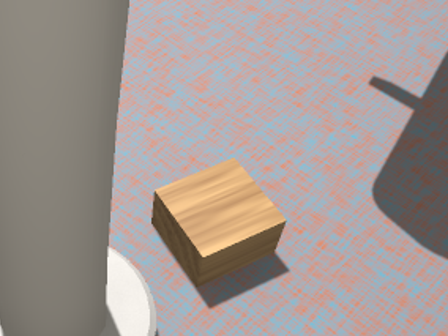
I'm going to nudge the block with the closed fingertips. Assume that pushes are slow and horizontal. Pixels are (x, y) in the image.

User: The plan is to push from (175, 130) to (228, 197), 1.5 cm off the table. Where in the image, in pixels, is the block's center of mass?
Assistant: (215, 221)

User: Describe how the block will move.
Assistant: It slides, and turns clockwise by about 25° (seen from above).
